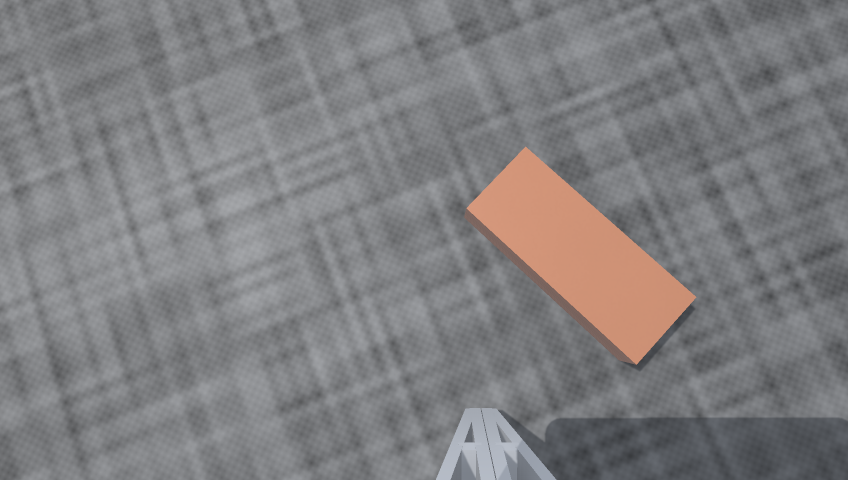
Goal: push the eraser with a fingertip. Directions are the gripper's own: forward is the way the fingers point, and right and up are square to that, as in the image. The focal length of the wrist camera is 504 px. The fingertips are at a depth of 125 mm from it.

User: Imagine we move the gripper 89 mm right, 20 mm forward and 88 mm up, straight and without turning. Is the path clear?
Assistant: No

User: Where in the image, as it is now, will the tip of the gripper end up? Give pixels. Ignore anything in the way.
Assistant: [833, 53]
